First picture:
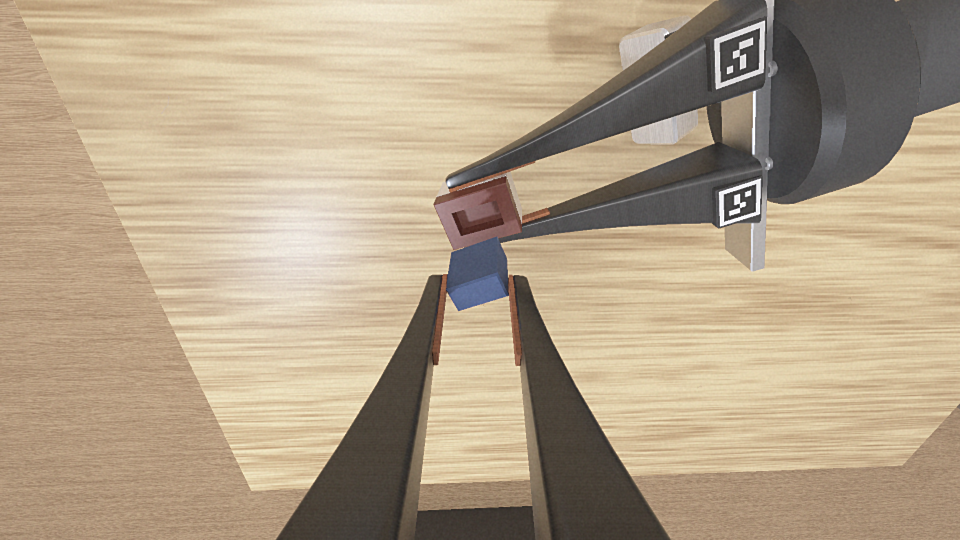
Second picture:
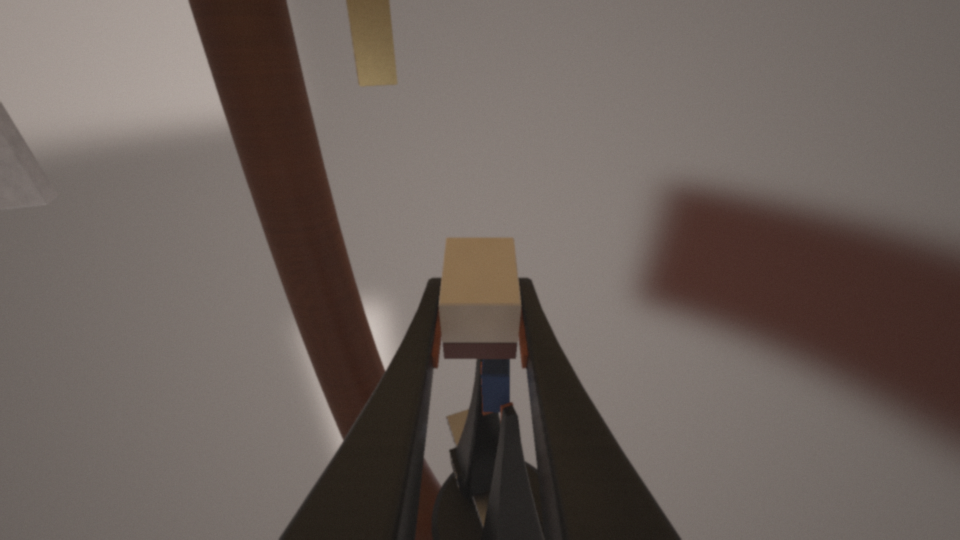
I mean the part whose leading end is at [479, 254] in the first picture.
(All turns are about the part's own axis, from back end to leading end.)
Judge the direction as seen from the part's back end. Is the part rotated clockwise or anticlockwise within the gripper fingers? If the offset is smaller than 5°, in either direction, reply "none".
Anticlockwise
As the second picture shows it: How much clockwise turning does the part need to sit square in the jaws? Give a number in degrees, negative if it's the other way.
-23.6
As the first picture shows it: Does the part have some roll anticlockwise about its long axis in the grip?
Yes
